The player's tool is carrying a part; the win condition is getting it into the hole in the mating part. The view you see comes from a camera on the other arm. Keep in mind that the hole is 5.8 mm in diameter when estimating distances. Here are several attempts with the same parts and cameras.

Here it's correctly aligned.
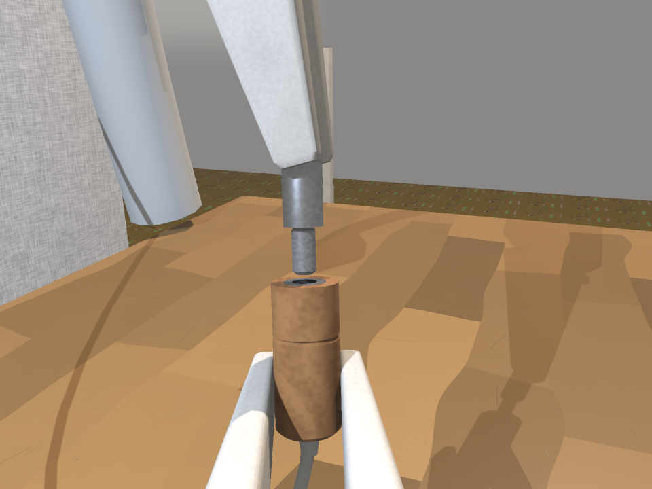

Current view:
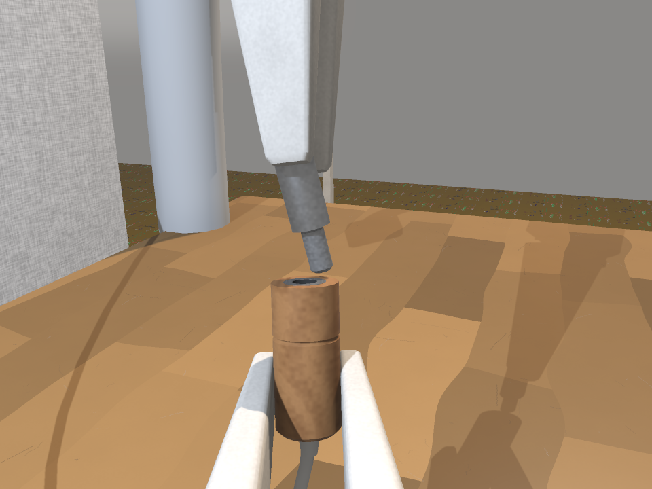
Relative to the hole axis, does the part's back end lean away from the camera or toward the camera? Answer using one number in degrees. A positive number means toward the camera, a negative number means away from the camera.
6

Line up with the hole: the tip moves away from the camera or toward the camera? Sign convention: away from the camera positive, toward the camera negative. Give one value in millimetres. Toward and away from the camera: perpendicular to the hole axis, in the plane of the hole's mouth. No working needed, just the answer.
-5

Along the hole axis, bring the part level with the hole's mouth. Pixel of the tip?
(322, 277)

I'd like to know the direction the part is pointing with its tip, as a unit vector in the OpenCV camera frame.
[0.24, 0.95, 0.22]
